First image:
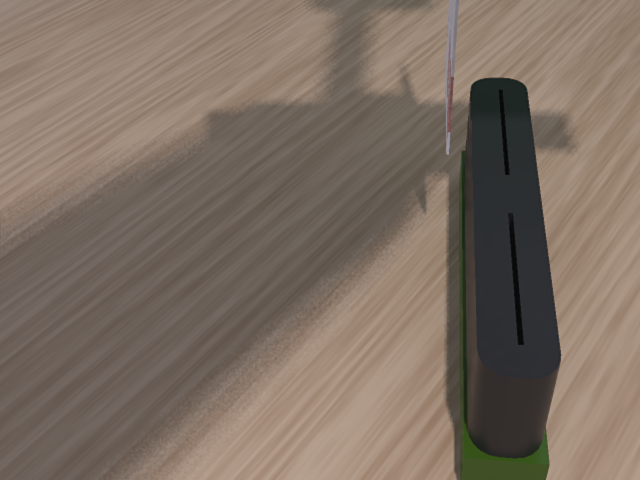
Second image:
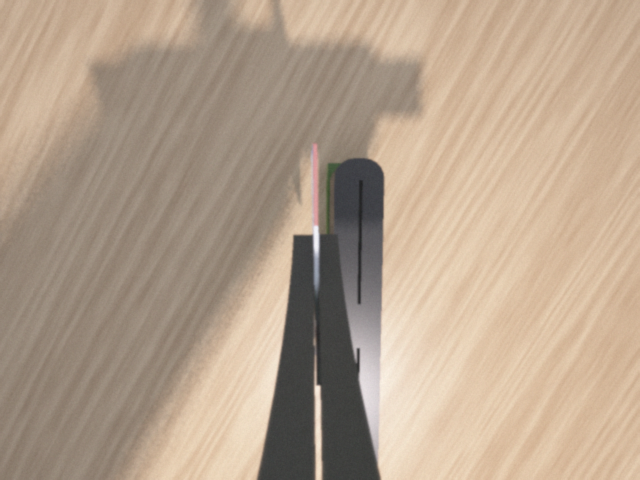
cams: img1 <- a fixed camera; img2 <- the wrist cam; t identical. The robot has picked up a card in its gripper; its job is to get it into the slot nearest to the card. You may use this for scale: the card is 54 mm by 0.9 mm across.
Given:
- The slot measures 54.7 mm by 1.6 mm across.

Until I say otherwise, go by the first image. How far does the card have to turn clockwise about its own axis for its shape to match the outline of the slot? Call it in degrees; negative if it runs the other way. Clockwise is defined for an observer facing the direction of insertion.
+1.1
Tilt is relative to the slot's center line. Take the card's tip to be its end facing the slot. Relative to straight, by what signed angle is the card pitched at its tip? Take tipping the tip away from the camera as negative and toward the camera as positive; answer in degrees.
-4.5°
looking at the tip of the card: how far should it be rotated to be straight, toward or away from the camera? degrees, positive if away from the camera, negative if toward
-4.5°
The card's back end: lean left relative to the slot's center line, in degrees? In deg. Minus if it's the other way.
-0.2
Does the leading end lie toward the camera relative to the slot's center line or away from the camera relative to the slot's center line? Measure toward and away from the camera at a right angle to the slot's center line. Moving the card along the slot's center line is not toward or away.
Away
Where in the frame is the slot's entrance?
(503, 129)
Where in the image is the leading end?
(447, 107)
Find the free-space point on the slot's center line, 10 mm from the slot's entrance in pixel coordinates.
(506, 105)
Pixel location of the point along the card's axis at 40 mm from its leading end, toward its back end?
(452, 10)
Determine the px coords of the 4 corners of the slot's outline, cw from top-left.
(498, 90), (502, 90), (509, 173), (504, 173)
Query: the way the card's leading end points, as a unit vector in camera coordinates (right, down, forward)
[0.07, 0.69, 0.72]
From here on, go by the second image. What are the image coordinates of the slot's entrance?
(360, 243)
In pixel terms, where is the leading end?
(313, 220)
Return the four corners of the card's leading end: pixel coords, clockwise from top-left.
(311, 158), (313, 158), (315, 278), (312, 278)
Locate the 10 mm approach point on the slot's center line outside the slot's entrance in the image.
(363, 245)
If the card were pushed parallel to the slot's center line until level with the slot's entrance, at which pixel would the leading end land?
(313, 219)
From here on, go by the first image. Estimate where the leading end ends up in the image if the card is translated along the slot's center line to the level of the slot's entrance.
(446, 112)
